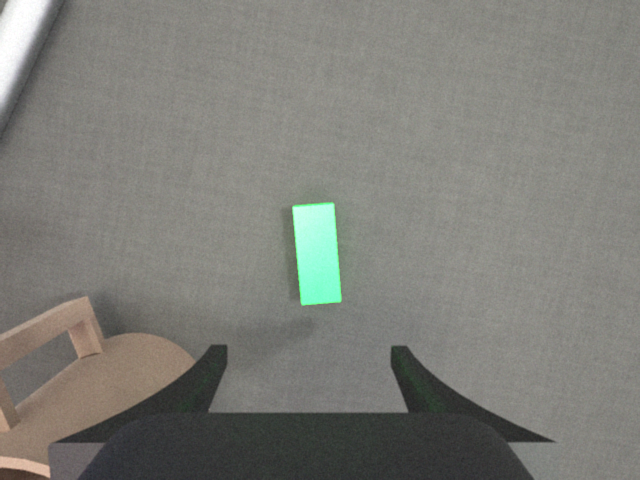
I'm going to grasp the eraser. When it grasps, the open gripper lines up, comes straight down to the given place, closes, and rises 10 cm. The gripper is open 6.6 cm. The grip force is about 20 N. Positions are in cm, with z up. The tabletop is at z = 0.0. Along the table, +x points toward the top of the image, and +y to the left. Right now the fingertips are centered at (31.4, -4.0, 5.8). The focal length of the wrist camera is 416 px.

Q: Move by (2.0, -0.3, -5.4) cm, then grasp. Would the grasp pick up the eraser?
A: Yes.
